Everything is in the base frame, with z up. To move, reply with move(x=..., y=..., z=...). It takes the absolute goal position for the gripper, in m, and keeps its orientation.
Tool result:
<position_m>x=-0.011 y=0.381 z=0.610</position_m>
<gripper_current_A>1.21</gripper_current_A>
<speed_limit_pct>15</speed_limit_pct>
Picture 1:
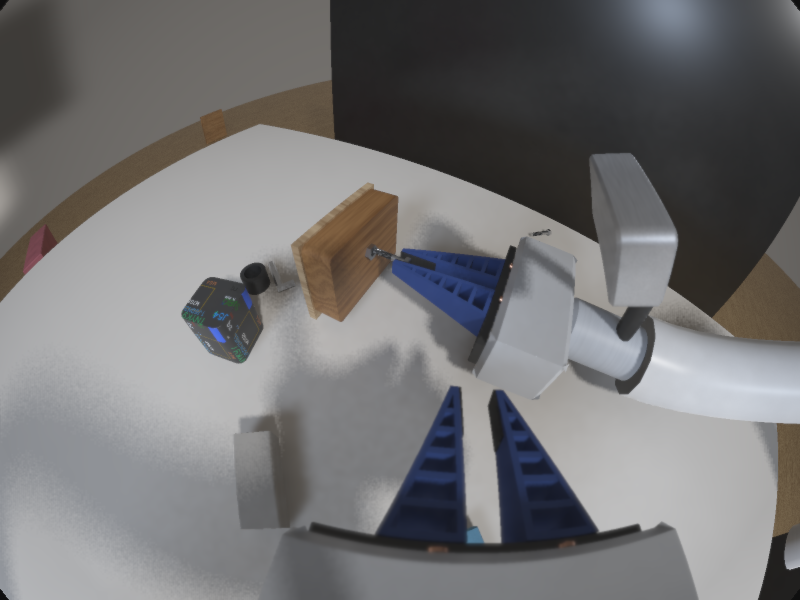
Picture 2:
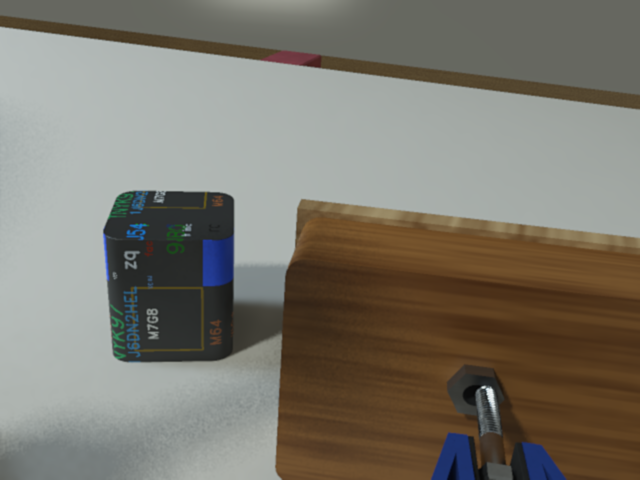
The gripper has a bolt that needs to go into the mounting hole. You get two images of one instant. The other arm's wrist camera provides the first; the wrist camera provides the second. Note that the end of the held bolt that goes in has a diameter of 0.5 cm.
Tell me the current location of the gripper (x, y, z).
x=-0.011 y=0.381 z=0.610
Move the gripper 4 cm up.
move(x=-0.011, y=0.381, z=0.650)
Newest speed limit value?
15%
